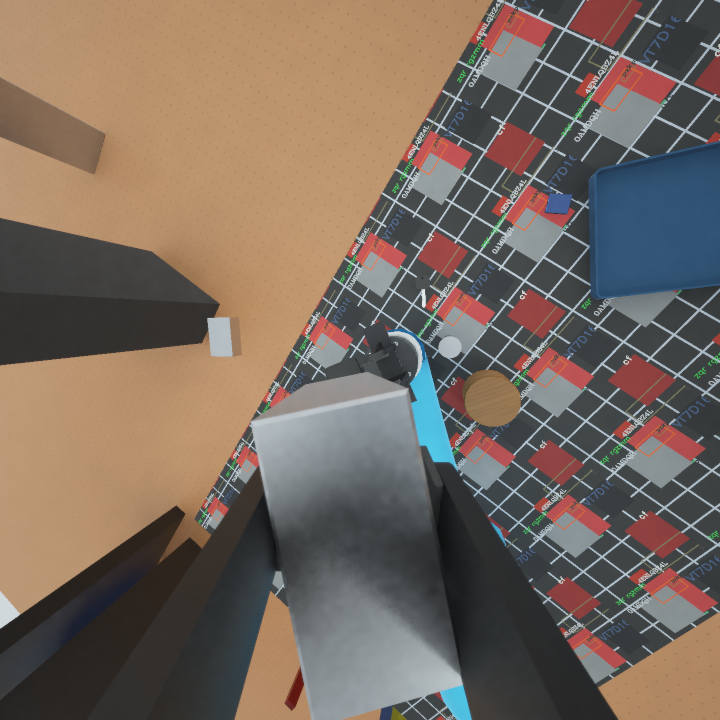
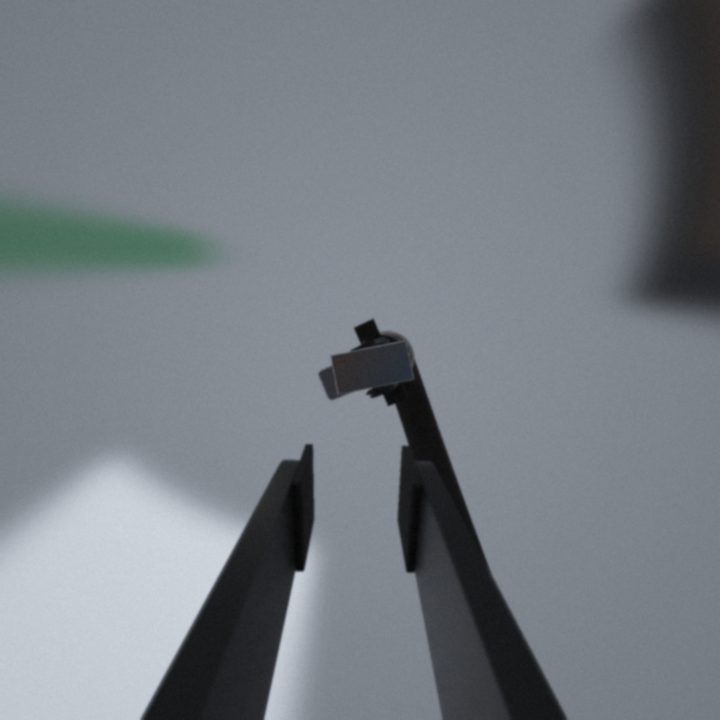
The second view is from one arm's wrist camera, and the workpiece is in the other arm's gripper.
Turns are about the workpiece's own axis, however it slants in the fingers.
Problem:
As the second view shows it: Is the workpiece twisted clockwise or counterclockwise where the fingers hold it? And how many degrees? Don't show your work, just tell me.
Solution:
Clockwise, 12 degrees
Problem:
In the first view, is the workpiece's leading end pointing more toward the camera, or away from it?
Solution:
Away
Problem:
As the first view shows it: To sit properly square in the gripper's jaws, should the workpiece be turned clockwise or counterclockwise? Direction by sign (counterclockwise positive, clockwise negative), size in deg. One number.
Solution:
-12
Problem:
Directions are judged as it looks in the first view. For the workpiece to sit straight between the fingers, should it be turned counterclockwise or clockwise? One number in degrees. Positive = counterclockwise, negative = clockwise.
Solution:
-12
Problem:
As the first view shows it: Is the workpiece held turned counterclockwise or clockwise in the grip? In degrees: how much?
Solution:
Counterclockwise, 12 degrees
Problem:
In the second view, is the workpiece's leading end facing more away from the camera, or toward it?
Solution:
Toward
